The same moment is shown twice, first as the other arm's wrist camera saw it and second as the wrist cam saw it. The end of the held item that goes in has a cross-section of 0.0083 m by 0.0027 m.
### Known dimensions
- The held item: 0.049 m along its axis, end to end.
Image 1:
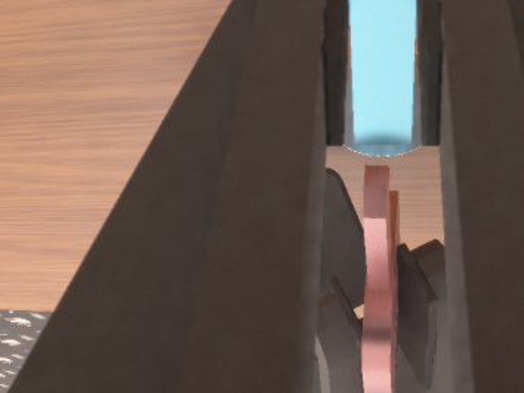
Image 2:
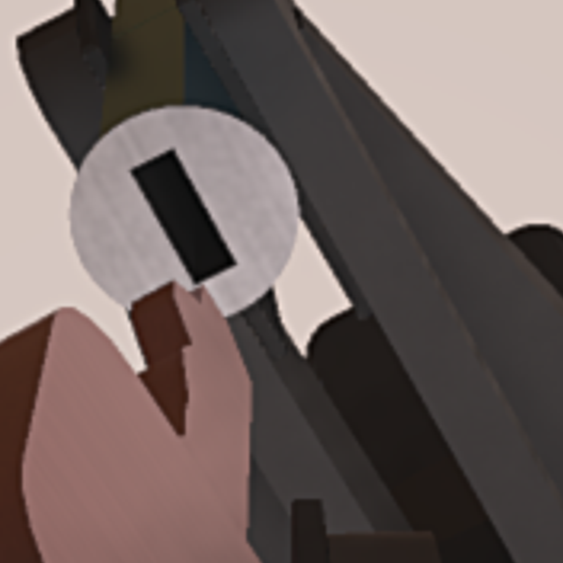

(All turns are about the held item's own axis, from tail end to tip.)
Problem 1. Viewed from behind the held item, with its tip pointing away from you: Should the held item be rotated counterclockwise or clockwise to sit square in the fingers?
Clockwise
